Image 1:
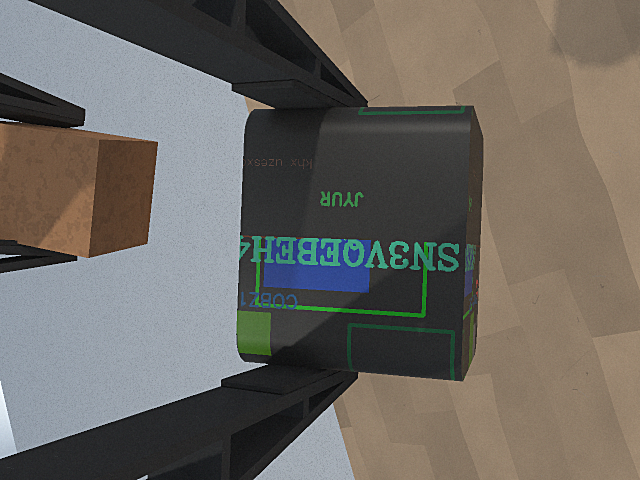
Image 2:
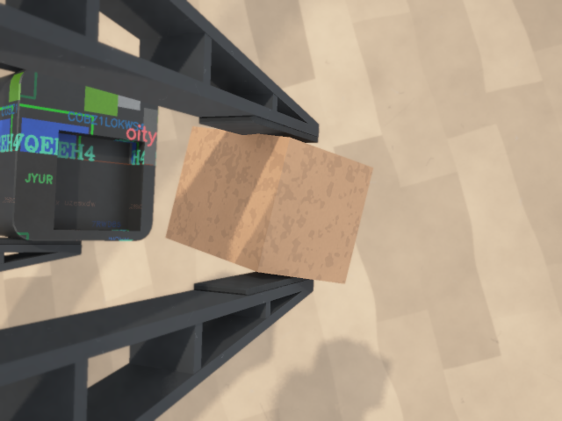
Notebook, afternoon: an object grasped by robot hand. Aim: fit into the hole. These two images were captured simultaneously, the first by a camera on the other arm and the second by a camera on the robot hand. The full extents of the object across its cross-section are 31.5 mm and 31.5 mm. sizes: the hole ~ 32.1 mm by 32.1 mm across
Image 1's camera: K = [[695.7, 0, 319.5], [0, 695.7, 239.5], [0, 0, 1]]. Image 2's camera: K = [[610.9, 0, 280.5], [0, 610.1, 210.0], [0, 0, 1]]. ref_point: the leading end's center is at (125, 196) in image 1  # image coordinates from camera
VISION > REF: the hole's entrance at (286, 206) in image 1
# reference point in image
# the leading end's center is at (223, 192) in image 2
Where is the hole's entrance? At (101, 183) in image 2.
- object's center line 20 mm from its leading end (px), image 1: (64, 185)
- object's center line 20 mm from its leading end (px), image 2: (267, 203)
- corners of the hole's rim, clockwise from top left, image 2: (58, 129), (144, 141), (140, 231), (53, 229)
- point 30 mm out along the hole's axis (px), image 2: (151, 182)
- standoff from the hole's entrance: 51.8 mm
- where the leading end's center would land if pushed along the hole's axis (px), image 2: (128, 192)
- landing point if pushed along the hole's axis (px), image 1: (299, 199)
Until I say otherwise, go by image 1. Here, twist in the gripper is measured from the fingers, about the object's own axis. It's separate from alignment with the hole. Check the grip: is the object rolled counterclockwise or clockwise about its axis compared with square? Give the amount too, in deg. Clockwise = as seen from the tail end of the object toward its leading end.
9° clockwise
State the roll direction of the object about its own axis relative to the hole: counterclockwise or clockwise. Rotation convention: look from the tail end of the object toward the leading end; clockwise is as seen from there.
clockwise
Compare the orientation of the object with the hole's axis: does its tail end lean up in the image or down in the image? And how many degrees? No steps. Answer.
8° up
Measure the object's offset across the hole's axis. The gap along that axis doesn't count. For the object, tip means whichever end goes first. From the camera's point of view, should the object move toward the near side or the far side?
Toward the near side.
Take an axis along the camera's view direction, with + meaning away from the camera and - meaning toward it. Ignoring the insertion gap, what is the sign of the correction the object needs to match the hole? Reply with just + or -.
-
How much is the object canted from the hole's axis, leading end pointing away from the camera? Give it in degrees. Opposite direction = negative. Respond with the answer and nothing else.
2
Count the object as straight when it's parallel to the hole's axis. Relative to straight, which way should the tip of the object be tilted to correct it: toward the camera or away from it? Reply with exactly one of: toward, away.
toward
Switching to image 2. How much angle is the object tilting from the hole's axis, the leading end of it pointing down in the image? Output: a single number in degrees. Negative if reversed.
-8
